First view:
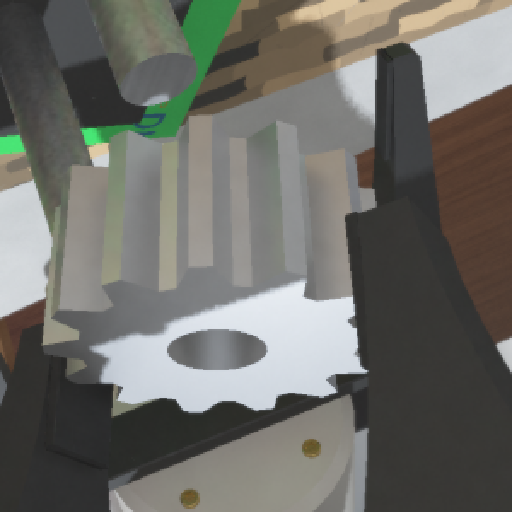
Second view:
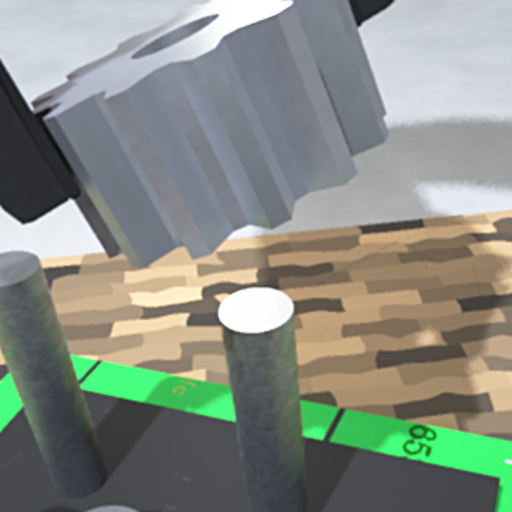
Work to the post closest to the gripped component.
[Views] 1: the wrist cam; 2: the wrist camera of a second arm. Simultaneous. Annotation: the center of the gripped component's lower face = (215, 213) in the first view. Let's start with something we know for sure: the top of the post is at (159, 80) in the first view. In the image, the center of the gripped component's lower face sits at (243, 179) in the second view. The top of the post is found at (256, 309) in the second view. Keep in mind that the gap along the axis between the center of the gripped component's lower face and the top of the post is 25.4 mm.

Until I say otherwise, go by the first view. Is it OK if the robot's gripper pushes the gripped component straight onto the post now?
Not yet. Tilt the gripped component's rear end 18 deg to the right and 9 deg away from the viewer, pivoting on its leading end. Move the gripped component 1.0 mm toward the viewer. Then slide it straight on.

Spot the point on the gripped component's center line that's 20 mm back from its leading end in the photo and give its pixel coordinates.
(217, 335)

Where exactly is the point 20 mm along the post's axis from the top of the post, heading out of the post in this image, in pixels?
(200, 181)

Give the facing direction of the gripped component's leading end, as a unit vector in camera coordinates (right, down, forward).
[-0.01, -0.84, 0.54]

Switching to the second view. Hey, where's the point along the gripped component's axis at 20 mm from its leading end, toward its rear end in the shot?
(183, 52)

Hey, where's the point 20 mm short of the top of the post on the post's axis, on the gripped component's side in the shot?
(244, 207)

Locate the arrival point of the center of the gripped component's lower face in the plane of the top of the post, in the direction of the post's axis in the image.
(258, 312)

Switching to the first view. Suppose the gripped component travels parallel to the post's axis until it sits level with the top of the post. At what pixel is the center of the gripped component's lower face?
(161, 83)
